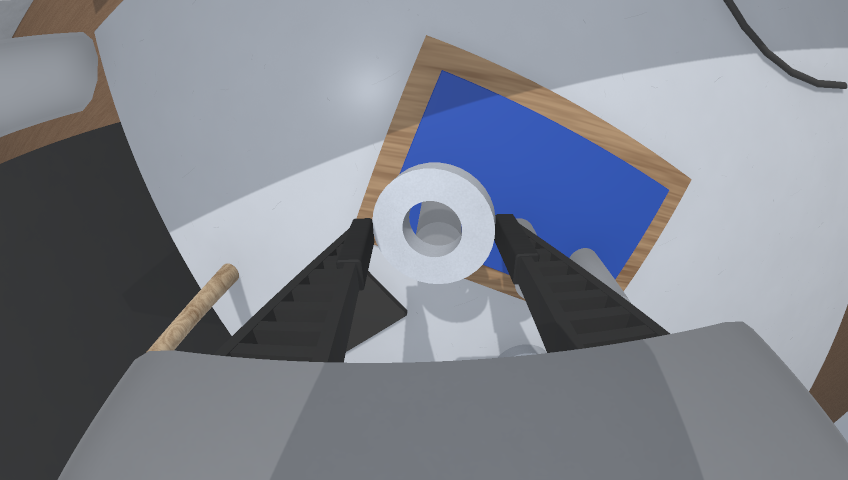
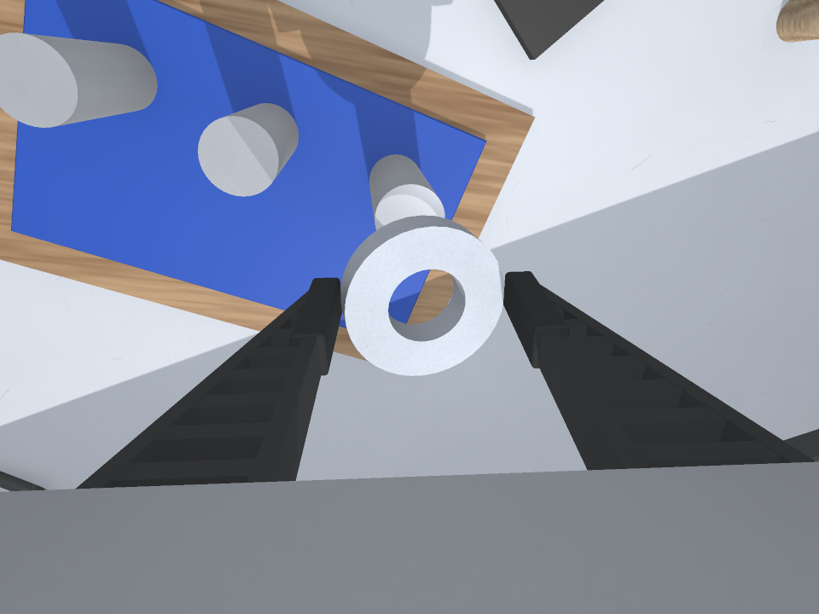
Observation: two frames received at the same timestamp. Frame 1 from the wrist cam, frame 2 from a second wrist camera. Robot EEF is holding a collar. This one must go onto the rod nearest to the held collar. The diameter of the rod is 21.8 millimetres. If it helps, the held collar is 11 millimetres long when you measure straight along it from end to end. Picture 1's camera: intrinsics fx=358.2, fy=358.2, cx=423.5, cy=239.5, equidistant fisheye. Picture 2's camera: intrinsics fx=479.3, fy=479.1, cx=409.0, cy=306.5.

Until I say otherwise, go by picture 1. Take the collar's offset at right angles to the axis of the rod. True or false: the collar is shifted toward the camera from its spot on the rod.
True

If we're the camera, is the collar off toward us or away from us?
toward us

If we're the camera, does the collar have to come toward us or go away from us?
away from us

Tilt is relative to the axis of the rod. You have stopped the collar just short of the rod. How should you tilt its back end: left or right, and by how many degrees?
Right, 8.4°

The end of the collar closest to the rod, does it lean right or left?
It leans right.

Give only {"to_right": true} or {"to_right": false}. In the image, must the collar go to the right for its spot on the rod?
{"to_right": true}

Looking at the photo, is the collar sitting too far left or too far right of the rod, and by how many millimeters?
Too far left, 1.3 mm
